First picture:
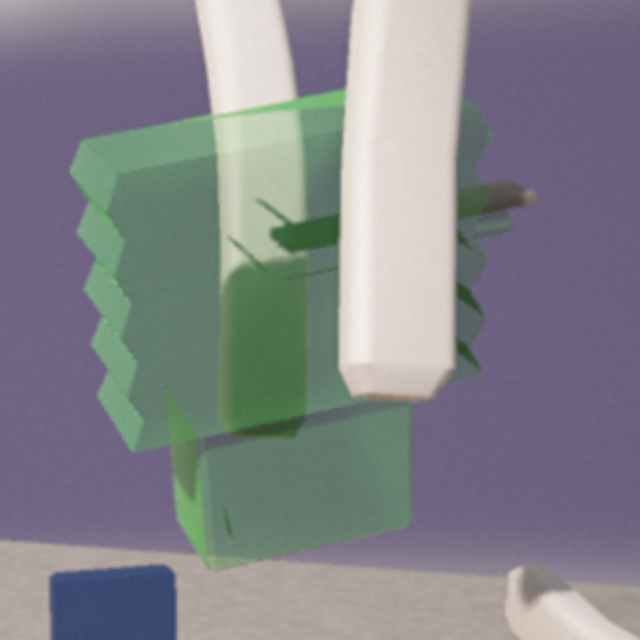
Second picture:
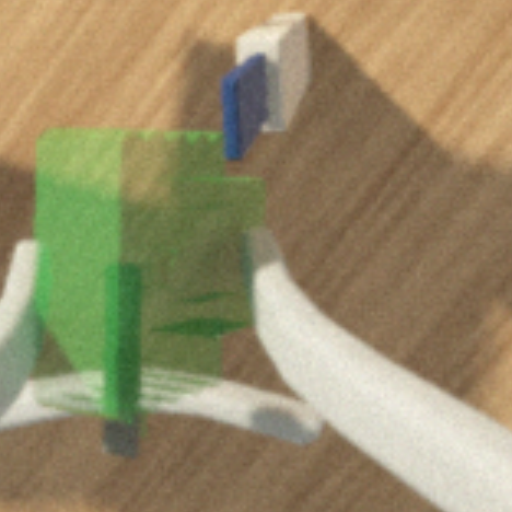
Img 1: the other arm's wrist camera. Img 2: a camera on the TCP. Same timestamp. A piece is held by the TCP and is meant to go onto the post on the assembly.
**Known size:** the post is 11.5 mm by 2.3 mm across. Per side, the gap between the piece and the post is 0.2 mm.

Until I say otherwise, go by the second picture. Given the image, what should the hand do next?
Swing the piece's tail end 19.8° to the right and 8.6° toward the bottom of the picture, pivoting on its leading end. Move the piece 0.0006 m to the left and 0.0173 m toward the top of the picture. Then slide it straight on.

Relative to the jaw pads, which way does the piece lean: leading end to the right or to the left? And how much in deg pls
Right, 31.2°

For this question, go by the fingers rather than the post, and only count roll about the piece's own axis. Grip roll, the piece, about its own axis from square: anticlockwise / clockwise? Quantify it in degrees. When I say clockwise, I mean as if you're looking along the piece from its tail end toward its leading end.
Clockwise, 5.0°
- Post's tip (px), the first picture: [112, 569]
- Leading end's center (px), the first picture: [292, 522]
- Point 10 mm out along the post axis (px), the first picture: [109, 460]
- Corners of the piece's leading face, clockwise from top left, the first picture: [175, 518], [366, 474], [415, 526], [210, 574]
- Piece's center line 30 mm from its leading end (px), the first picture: [277, 213]
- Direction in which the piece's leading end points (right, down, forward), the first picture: [0.13, 0.87, 0.48]
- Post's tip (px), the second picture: [231, 120]
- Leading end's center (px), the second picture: [230, 248]
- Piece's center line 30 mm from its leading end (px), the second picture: [113, 267]
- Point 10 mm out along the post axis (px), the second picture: [221, 131]
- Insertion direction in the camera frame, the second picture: [0.22, -0.15, 0.96]
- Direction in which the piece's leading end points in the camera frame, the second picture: [0.54, 0.02, 0.84]
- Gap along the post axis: 0.0033 m
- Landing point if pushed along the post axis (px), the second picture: [233, 242]
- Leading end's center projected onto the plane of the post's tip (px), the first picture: [292, 556]

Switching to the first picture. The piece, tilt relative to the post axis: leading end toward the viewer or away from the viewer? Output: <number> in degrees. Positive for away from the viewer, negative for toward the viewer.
21.5

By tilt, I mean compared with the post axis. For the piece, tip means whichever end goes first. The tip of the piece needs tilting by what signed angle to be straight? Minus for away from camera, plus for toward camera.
+21.5°

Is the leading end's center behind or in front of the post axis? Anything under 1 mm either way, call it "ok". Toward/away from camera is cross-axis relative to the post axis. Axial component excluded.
Behind

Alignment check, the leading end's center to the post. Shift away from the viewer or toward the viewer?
Toward
